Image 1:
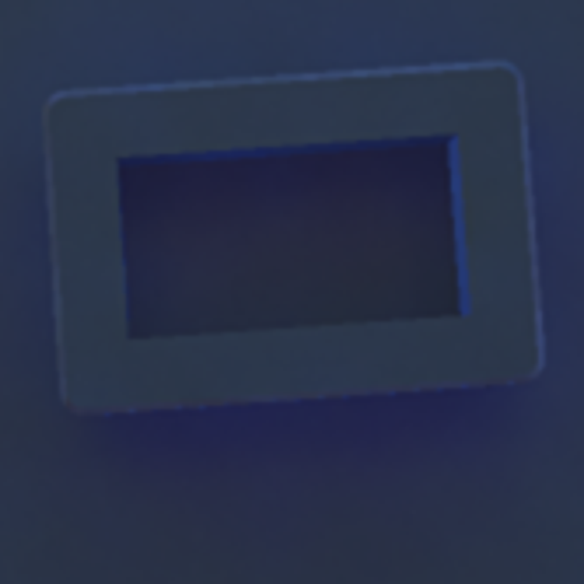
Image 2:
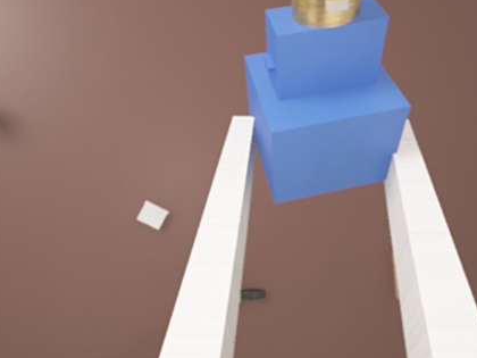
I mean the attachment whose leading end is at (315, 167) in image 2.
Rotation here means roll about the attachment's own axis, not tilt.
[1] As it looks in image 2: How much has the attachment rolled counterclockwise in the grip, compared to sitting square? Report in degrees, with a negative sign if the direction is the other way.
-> 17
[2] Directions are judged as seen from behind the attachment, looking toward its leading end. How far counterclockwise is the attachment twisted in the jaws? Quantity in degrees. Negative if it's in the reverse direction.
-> 17
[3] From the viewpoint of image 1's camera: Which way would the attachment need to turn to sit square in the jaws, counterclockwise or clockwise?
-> Counterclockwise
